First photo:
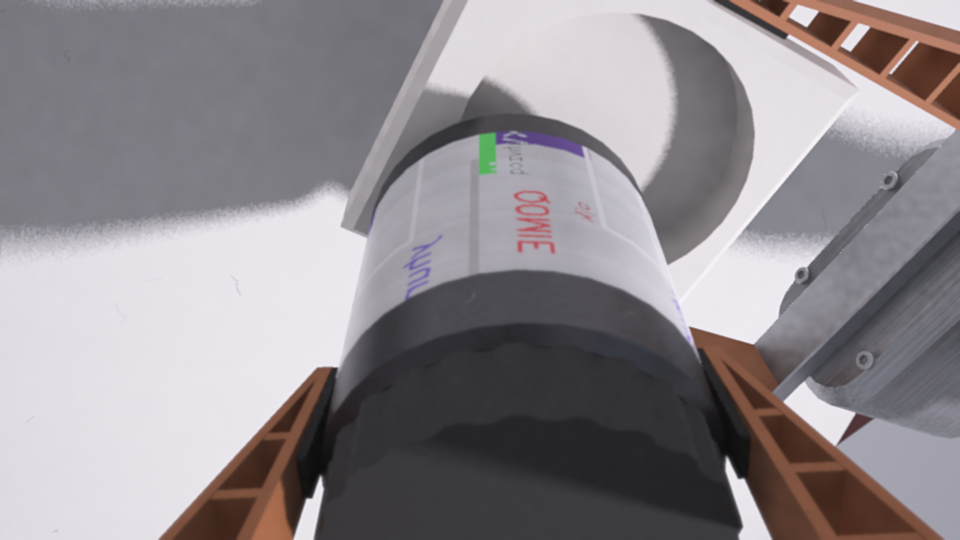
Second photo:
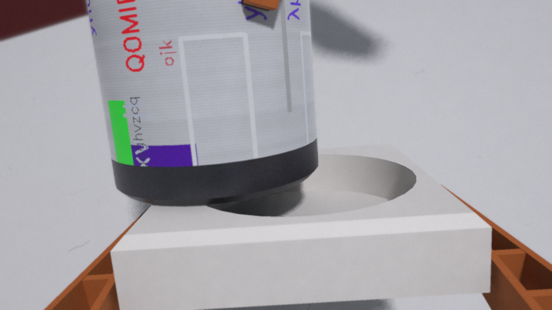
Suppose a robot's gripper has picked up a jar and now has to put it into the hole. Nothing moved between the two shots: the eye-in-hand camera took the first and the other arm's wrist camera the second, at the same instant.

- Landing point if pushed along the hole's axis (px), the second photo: (220, 176)
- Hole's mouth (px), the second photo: (302, 178)
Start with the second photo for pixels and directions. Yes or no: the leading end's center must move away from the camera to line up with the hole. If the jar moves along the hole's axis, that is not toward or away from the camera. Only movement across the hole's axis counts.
No
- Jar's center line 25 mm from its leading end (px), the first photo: (512, 310)
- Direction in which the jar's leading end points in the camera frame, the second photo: [0.08, 0.97, 0.21]
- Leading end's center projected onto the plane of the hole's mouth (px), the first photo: (508, 236)
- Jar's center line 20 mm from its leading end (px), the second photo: (212, 106)
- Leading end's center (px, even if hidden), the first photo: (508, 237)
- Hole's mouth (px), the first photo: (602, 162)
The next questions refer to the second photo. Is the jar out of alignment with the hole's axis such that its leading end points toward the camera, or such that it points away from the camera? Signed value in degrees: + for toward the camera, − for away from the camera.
0
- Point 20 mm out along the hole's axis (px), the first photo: (617, 215)
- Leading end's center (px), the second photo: (220, 175)
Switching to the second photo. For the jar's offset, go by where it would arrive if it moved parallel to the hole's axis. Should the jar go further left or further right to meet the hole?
right
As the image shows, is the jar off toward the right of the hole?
No
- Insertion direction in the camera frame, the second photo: [0.08, 0.97, 0.21]
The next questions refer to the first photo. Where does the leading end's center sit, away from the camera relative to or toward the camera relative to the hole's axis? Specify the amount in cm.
1.34 cm away
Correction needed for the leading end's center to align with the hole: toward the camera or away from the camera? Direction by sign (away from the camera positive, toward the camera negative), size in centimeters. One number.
-1.34
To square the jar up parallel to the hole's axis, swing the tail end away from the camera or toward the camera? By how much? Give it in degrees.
0 degrees
